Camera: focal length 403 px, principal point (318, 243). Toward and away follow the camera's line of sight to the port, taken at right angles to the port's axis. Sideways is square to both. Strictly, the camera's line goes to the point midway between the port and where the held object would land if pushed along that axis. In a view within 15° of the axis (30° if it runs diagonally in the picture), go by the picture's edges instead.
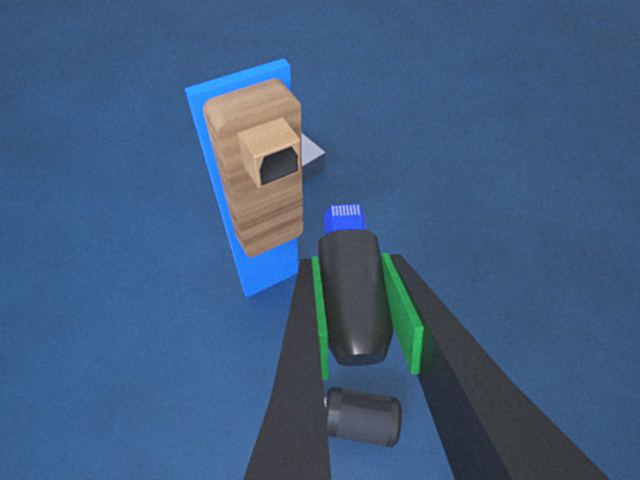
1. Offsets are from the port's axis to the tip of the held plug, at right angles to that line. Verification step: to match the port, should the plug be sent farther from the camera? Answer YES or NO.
NO
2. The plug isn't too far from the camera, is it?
Yes, it is.
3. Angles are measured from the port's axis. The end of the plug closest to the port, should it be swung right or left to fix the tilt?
It should be swung left.
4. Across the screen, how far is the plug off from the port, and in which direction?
7.0 mm to the right
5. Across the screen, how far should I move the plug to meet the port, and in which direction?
7.0 mm to the left
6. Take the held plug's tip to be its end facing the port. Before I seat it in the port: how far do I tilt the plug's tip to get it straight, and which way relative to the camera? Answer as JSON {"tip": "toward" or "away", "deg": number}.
{"tip": "toward", "deg": 11}
